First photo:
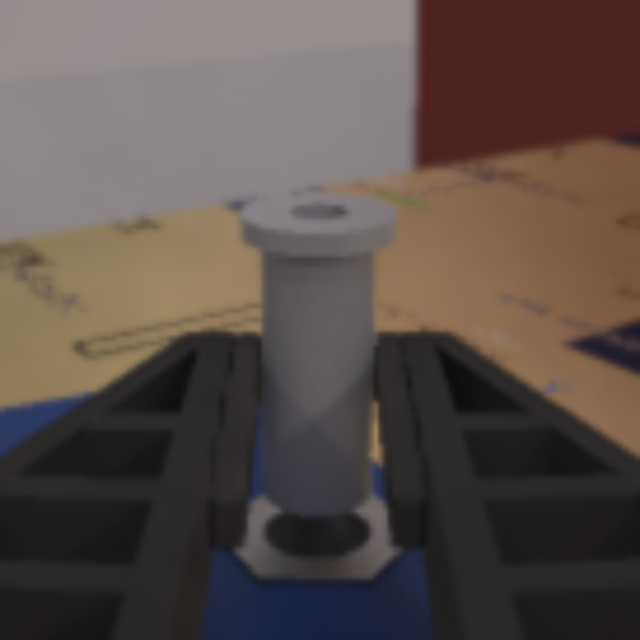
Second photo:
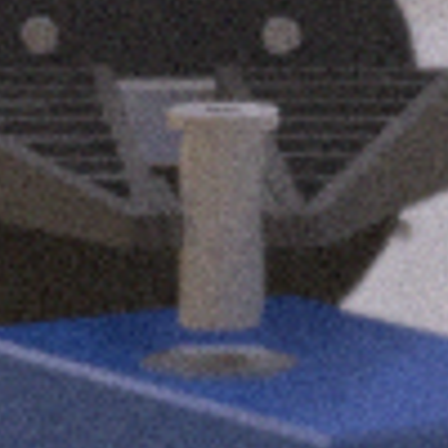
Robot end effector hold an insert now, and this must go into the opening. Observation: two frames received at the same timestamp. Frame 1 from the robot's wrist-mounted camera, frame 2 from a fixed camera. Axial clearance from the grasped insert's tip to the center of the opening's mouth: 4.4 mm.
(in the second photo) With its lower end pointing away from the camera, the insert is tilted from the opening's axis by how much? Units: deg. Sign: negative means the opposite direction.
0
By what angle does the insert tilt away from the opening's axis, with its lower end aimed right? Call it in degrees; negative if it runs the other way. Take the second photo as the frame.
0
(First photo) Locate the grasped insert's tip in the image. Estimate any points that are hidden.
(317, 490)
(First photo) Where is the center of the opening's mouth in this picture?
(317, 531)
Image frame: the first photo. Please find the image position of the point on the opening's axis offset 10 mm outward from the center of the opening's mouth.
(317, 435)
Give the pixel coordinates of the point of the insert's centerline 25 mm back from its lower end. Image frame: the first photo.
(318, 228)
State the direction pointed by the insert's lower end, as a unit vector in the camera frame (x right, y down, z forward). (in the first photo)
[0.00, 0.98, 0.22]
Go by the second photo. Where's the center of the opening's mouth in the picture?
(219, 358)
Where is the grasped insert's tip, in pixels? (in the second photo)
(220, 323)
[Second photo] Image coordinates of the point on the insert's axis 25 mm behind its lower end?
(223, 121)
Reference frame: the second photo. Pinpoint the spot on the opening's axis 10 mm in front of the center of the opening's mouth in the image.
(221, 278)
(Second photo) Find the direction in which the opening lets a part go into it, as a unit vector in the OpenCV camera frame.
[-0.02, 1.00, 0.04]
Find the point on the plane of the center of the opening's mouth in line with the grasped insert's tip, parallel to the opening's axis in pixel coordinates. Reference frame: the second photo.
(219, 358)
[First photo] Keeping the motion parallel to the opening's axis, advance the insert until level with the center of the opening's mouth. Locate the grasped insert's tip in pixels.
(317, 531)
